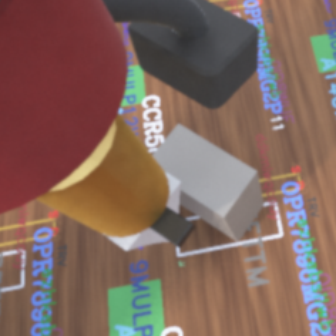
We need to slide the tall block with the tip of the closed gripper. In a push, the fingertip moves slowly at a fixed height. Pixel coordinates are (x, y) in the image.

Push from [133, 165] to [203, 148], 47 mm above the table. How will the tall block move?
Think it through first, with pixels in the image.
In the image, it goes mostly right.
The center of mass is at [210, 187]. Projected to the push's height, it's at [206, 179].
The push's line passes above the center of mass.
Pushing right, above the center of mass, turns it clockwise.
Answer: It slides, and turns clockwise by about 25° (seen from above).
